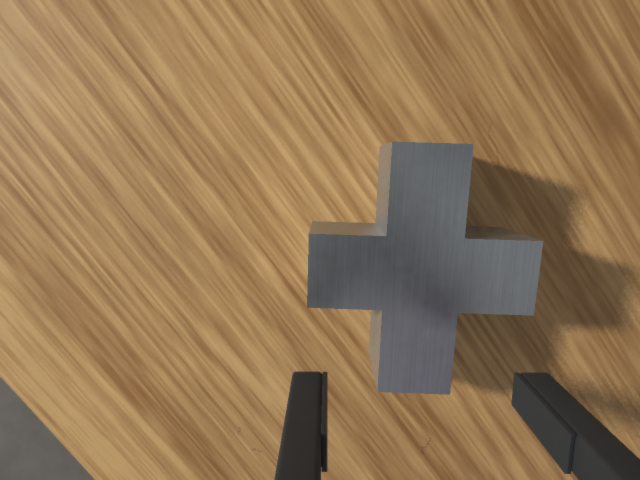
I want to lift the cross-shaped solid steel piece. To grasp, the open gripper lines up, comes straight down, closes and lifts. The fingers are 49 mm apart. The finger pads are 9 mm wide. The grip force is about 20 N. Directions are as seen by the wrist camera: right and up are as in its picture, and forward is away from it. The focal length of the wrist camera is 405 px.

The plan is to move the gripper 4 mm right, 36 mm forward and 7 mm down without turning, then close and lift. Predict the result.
It swings in the fingers, since they grip too far from its center of mass.
